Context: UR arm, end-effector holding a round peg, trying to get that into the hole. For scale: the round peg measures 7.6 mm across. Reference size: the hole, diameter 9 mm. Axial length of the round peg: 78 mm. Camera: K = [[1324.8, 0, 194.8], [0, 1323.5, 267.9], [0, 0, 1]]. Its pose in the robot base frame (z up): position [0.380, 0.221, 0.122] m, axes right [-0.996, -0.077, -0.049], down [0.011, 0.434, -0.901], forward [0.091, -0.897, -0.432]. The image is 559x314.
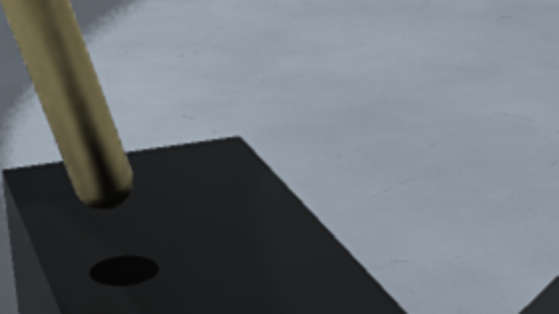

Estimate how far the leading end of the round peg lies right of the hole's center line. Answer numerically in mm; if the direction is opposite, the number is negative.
-0.8
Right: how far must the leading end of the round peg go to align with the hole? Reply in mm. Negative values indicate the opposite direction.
0.8
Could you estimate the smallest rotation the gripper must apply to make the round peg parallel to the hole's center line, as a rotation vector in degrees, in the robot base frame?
[9, -13, 0]
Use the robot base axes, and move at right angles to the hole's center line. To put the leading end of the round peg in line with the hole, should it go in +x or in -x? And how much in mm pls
1.3 mm -x
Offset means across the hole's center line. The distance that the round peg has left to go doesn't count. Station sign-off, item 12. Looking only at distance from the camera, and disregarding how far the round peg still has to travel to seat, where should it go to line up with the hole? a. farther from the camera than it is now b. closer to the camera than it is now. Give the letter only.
b
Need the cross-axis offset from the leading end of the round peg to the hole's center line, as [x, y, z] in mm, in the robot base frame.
[-1.3, 3.2, 0.0]
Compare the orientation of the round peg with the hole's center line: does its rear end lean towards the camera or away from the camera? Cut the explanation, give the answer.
towards
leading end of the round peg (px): (112, 204)
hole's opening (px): (124, 270)
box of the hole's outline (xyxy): [89, 255, 159, 286]
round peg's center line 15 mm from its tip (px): (73, 102)
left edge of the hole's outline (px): (89, 273)
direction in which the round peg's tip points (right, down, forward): [0.28, 0.80, 0.54]
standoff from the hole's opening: 7.9 mm
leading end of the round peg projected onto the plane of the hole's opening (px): (117, 260)
